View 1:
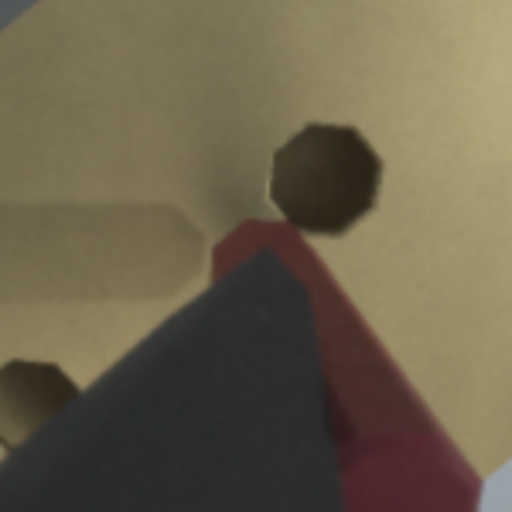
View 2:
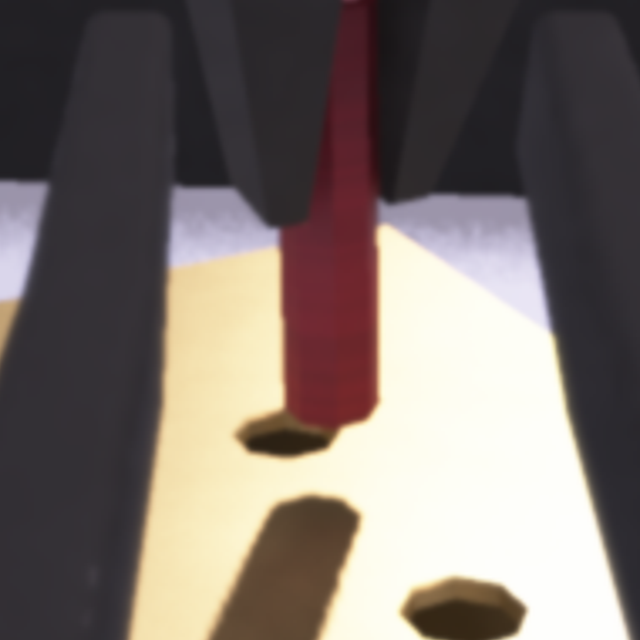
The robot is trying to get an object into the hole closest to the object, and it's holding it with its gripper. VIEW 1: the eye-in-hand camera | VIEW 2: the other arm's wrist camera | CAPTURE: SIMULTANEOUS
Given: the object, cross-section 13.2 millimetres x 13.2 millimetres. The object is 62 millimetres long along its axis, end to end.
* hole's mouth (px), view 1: x=325, y=180
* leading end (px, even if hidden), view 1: x=262, y=268
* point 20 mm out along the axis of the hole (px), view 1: x=359, y=214
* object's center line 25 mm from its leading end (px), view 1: x=295, y=337
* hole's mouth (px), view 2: x=286, y=433
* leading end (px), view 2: x=332, y=411
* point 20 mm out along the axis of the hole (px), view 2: x=283, y=311
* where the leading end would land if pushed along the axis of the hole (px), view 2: x=333, y=470
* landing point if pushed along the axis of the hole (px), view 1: x=253, y=249
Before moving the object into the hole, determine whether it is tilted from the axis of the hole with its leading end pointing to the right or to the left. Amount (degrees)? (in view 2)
0°
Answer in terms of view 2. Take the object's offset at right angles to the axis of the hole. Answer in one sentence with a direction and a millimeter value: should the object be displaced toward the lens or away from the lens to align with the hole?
It should be displaced 11.6 mm away from the lens.
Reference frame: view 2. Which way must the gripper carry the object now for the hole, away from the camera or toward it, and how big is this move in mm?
Away from the camera, 11.6 mm.
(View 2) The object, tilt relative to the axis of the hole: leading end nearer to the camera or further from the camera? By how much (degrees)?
0°
